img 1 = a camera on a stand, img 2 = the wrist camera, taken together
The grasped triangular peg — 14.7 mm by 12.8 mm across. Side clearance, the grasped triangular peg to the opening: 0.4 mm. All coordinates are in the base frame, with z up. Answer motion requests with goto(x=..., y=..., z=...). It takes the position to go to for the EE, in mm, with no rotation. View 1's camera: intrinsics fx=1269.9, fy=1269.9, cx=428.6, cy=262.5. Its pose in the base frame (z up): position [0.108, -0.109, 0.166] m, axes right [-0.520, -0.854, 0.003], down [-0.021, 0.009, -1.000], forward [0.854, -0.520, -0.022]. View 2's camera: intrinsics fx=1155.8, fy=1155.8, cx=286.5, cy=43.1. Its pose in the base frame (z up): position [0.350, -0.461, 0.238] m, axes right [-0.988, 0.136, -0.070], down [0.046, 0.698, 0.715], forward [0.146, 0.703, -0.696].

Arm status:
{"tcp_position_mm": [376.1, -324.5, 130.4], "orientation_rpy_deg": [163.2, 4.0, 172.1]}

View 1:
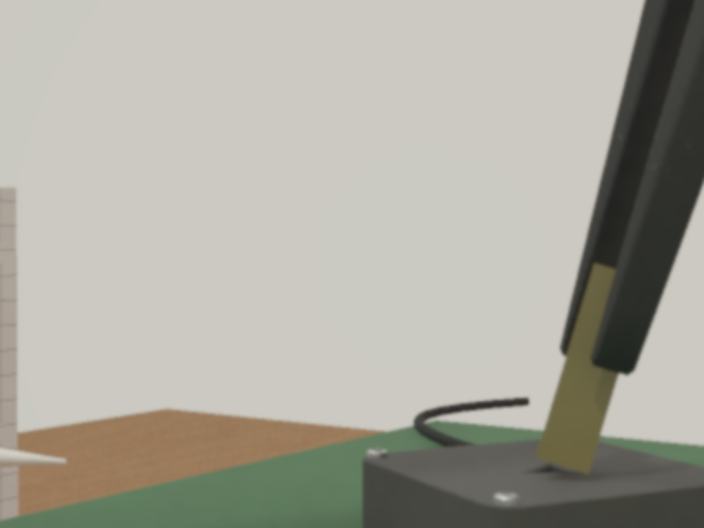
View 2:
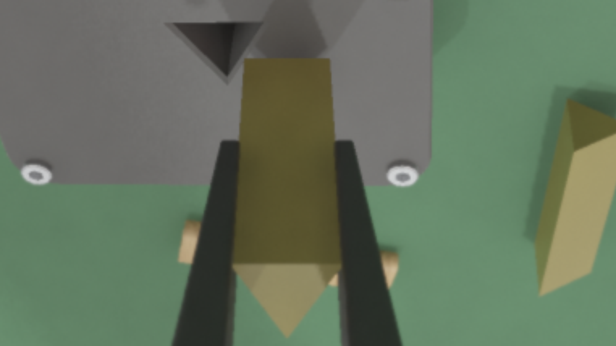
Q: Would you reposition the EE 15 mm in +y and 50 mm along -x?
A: goto(x=326.1, y=-309.5, z=130.4)
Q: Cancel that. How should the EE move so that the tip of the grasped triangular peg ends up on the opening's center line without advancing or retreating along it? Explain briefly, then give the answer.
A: Now at [376.1, -324.5, 130.4]
Move by [11.1, -5.7, 0.0]
x: 376.1 + 11.1 = 387.2
y: -324.5 - 5.7 = -330.2
z: 130.4 + 0.0 = 130.4
Final answer: goto(x=387.2, y=-330.2, z=130.4)
